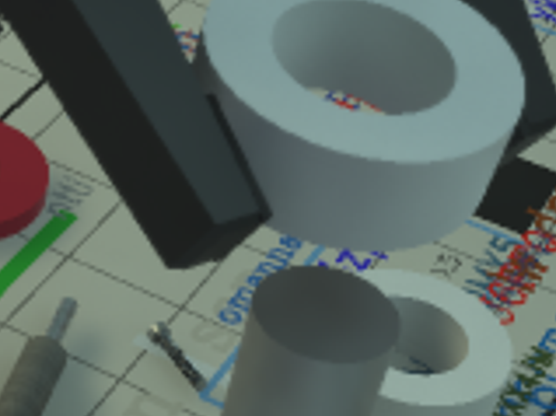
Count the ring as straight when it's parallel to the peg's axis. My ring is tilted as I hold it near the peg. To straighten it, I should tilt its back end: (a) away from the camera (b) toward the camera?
a
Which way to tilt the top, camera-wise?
Away from the camera.
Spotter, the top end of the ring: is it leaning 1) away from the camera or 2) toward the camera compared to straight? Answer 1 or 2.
2
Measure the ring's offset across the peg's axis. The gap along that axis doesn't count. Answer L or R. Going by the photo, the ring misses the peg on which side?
L
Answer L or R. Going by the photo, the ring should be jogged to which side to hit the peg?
R
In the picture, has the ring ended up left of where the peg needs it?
Yes
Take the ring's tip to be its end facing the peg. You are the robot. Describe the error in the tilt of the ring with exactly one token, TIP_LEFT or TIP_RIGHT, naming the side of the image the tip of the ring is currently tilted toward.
TIP_LEFT
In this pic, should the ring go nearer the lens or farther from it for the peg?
Nearer
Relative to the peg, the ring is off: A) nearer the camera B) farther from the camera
B
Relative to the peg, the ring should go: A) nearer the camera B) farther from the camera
A
